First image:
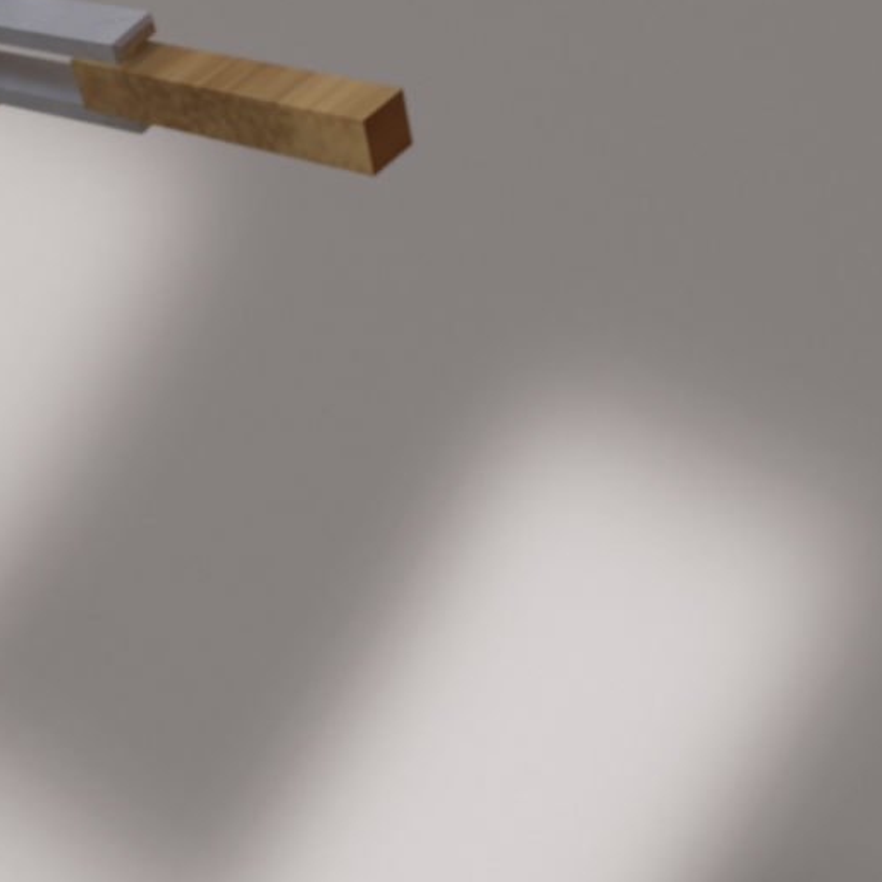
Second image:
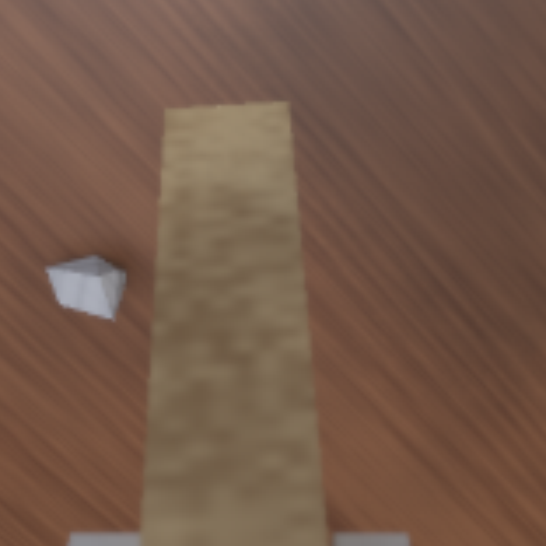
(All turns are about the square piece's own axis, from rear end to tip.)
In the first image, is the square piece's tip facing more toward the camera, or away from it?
Toward

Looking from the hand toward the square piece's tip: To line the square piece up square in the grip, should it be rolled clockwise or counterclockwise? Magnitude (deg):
4° clockwise

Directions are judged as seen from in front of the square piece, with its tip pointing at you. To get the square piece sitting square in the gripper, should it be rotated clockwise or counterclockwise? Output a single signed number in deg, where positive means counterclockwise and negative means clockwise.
+4

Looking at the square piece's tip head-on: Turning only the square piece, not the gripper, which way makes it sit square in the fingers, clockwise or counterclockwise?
Counterclockwise
